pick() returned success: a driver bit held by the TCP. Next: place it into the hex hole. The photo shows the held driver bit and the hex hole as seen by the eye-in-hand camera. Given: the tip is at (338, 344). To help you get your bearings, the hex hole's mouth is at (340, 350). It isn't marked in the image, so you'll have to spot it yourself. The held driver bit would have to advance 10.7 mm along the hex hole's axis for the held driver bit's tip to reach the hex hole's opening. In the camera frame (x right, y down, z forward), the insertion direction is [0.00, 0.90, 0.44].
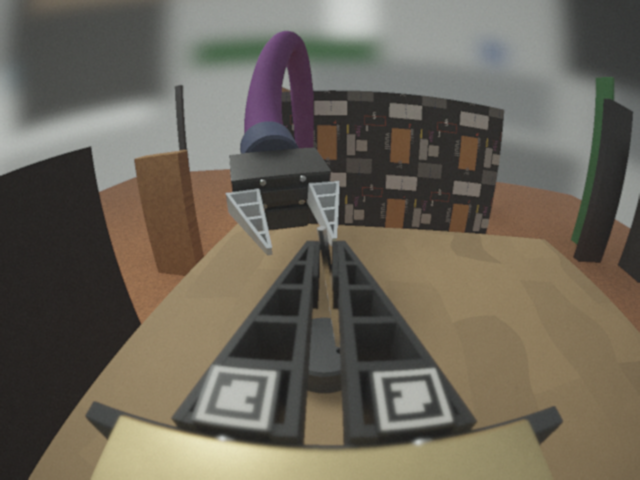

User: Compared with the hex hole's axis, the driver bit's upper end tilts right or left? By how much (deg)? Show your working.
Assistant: Tip at (338, 344)
50 mm back along its center line: (328, 272)
If it were straight, that would be at (342, 272)
The difference has a component of 13.8 px left
At about 2.06 px/mm, that's 13.8 / 2.06 = 6.7 mm
Its upper end leans asin(6.7 / 50) = 8° that way, so its tip points right
=> Left, 8 degrees

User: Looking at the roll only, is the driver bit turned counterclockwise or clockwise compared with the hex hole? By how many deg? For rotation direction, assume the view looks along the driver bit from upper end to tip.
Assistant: Can't tell exactly from this view: probably between 8 degrees clockwise and 35 degrees counterclockwise. I'd look again from closer, or from another side.

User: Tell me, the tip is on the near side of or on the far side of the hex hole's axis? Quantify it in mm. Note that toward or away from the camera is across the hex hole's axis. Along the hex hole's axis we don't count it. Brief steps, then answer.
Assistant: Tip at (338, 344), hex hole at (340, 350)
Gap along the axis ≈ 10.7 mm
Pushed straight in, it lands at (338, 356)
Its miss has a component of 5.9 px to the near side
Scale that way ≈ 1.17 px/mm
Offset = 5.9 / 1.17 = 5.0 mm
=> Near side, 5.0 mm

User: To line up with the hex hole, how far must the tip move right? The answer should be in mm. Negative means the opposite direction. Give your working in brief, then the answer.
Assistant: Tip at (338, 344), hex hole at (340, 350)
Gap along the axis ≈ 10.7 mm
Pushed straight in, it lands at (338, 356)
Its miss has a component of 1.9 px left
Scale that way ≈ 1.62 px/mm
Offset = 1.9 / 1.62 = 1.2 mm
=> 1.2

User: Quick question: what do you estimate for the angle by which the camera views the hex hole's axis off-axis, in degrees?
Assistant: 43 degrees
